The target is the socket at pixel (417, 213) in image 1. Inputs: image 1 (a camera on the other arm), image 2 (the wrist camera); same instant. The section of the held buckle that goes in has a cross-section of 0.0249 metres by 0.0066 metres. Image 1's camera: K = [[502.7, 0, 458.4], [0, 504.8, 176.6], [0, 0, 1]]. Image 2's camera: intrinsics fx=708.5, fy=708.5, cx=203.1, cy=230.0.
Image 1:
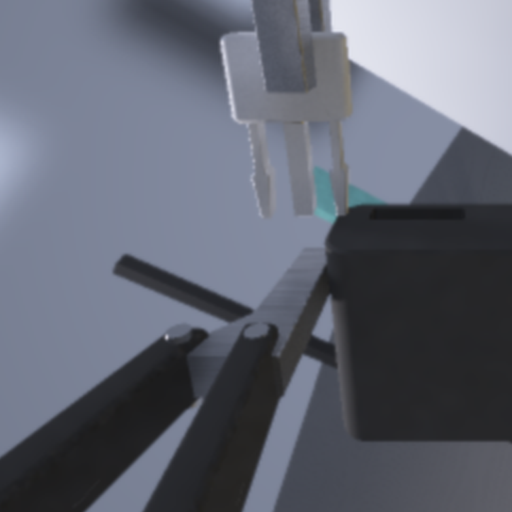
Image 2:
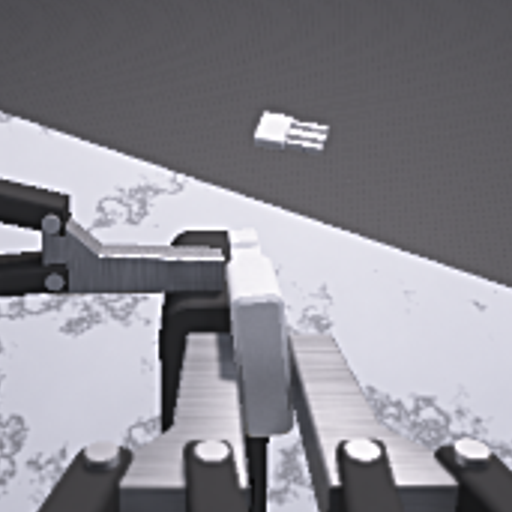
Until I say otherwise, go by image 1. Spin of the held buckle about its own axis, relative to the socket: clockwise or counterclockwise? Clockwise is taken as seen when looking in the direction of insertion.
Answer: counterclockwise
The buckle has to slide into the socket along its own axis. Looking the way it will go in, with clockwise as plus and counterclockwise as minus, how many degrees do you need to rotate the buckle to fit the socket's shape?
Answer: +6°
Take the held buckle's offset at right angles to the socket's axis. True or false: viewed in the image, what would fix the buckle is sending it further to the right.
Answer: True
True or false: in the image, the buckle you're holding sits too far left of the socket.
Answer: True
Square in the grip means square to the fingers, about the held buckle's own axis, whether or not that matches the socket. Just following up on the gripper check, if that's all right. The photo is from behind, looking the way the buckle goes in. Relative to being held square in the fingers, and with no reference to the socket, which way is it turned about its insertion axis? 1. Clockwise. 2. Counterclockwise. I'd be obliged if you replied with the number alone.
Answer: 2
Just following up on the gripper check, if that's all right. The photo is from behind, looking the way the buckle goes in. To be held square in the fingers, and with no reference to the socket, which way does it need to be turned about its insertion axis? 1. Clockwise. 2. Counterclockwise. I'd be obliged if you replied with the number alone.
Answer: 1
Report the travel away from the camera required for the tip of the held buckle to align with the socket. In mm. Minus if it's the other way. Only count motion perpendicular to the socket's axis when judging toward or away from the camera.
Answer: -7.0
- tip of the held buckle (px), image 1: x=306, y=212
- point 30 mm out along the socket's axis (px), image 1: x=414, y=106
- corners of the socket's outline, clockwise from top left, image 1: x=372, y=207, x=465, y=207, x=465, y=219, x=368, y=219
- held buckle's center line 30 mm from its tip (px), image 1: x=293, y=105
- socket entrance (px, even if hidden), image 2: x=241, y=385
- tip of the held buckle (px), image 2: x=245, y=273
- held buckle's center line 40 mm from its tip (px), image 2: x=259, y=350
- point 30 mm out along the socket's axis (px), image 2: x=249, y=456
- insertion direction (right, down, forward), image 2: [-0.01, -0.31, 0.95]
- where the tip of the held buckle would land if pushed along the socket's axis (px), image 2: x=245, y=273
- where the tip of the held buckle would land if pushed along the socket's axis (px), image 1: x=306, y=212
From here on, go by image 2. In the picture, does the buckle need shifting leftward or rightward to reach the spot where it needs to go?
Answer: It needs shifting leftward.
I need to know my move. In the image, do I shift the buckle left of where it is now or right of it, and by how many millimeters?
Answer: Left of it, 4.9 mm
